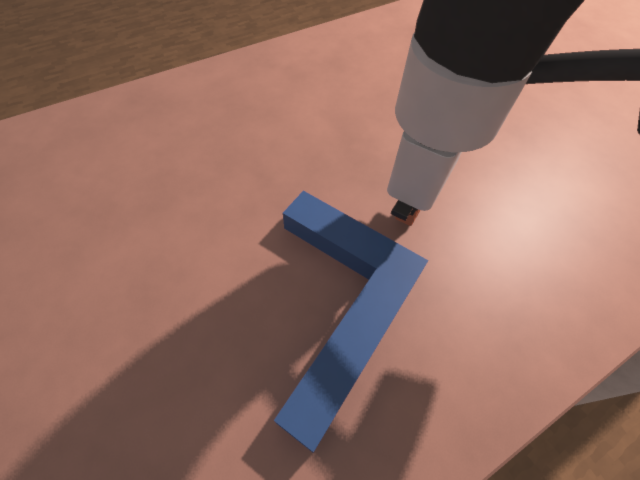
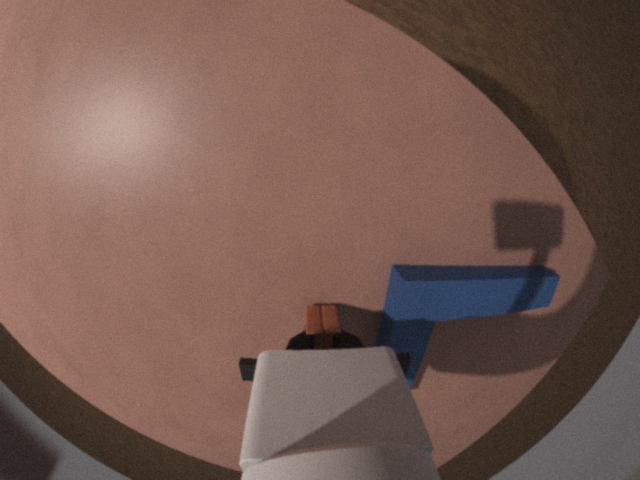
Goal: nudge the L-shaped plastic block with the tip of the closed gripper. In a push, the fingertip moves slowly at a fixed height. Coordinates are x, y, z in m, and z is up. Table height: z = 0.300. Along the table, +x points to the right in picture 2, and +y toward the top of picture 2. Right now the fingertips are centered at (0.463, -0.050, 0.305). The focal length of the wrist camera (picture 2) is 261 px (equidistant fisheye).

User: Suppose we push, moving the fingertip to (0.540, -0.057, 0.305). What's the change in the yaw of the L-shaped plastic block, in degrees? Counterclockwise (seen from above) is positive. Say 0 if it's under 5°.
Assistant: 0

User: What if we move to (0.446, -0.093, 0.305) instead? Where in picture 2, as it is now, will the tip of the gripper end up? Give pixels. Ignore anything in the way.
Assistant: (297, 361)

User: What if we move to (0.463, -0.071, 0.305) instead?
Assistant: (320, 339)
